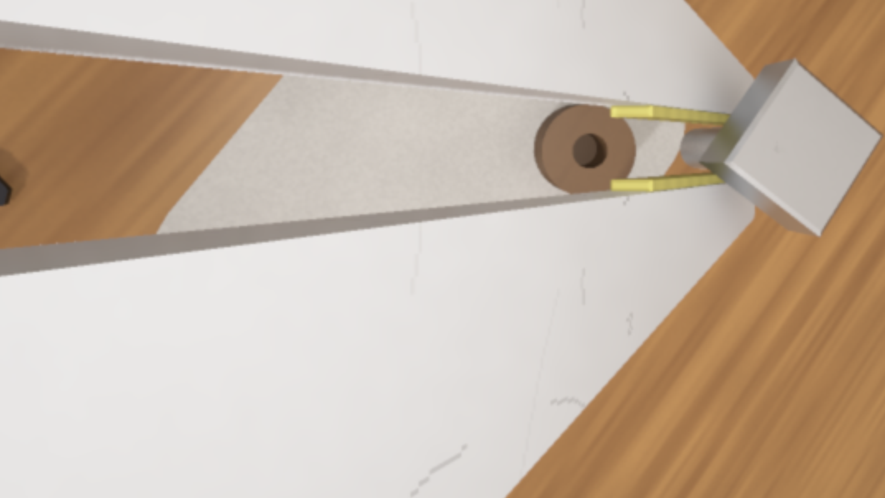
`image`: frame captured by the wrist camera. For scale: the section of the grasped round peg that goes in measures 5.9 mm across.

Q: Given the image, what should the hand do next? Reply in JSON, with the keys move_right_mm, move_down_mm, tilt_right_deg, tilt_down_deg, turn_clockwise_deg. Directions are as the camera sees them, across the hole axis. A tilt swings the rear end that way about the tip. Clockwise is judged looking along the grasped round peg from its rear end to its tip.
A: {"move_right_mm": -8.1, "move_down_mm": 1.9, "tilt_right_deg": 1, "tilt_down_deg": 3, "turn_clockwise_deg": 0}
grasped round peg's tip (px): (699, 148)
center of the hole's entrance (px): (590, 150)
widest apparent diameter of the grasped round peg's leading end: 40 px
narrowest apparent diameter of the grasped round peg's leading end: 38 px
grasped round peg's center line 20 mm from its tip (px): (752, 148)
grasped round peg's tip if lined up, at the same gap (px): (645, 163)
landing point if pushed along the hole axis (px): (634, 139)
